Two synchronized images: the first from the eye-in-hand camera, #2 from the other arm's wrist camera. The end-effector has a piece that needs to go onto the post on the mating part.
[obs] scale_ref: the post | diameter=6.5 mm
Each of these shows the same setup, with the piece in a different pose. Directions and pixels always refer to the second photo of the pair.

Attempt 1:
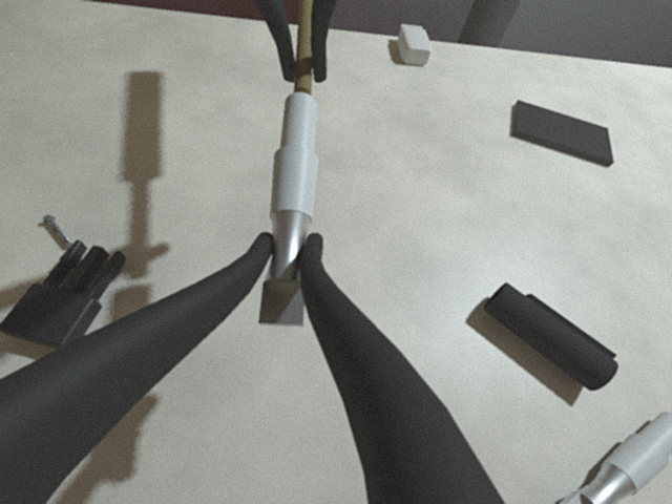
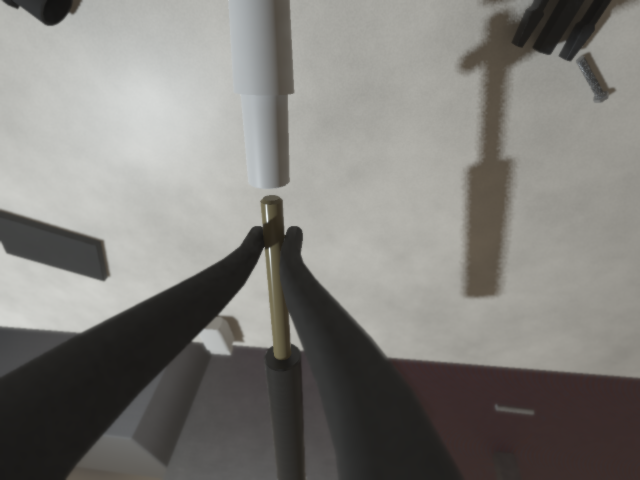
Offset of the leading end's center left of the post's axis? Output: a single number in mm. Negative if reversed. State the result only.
0.3
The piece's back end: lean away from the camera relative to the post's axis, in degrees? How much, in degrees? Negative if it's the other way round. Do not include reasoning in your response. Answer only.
-2
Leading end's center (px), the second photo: [269, 182]
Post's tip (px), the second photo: [271, 197]
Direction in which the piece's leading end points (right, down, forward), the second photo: [-0.02, 0.87, 0.49]

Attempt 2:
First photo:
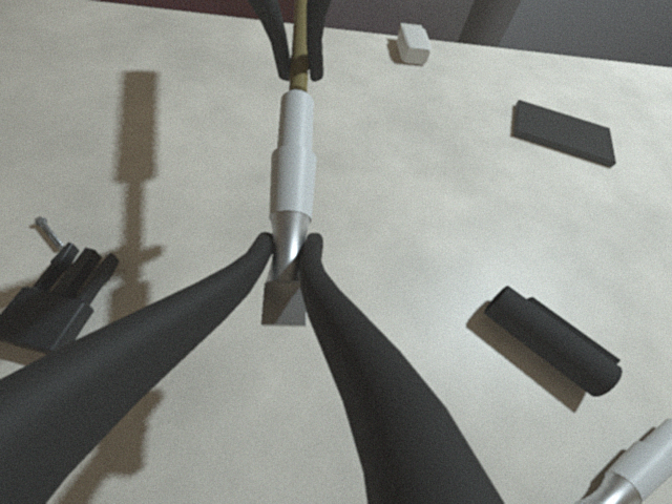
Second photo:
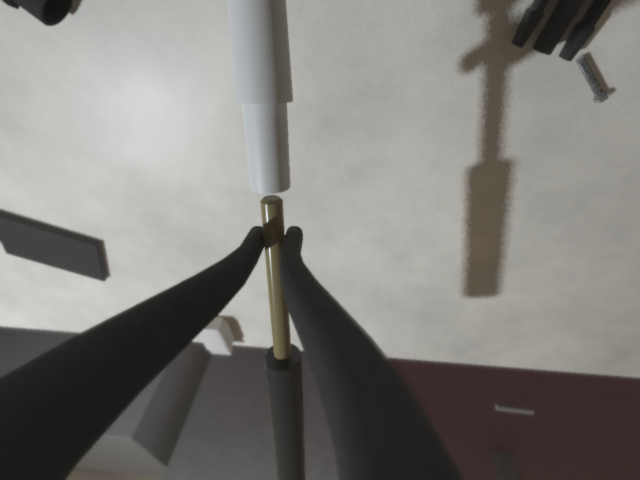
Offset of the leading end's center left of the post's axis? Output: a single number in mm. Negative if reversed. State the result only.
0.0
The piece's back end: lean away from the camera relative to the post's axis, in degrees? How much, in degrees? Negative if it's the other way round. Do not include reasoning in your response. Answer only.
0
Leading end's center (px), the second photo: [270, 187]
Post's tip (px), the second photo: [271, 197]
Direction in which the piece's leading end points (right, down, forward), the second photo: [0.00, 0.89, 0.46]

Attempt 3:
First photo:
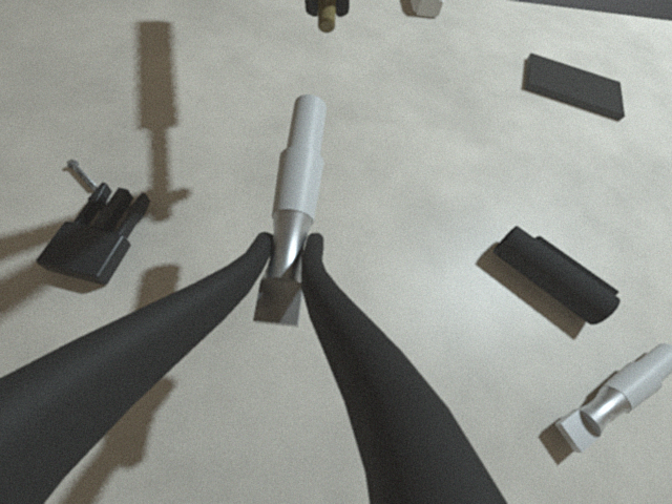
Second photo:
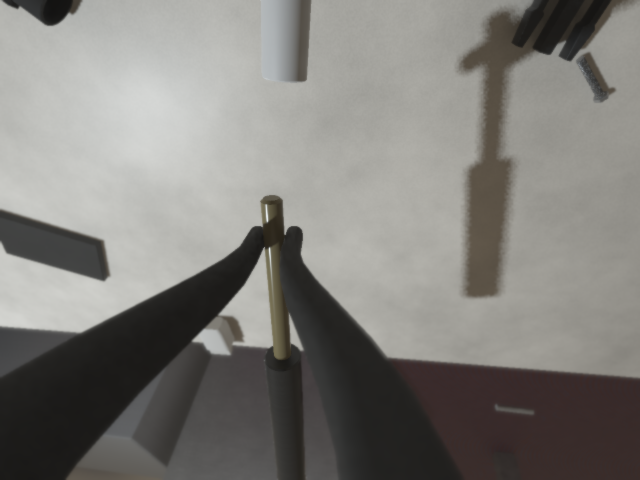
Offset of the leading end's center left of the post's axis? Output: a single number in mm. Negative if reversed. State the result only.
-5.3
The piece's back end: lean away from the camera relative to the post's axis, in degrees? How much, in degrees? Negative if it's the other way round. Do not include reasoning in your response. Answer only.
-7
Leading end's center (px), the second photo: [284, 78]
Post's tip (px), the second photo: [271, 197]
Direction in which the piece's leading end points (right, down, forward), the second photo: [-0.08, 0.83, 0.56]
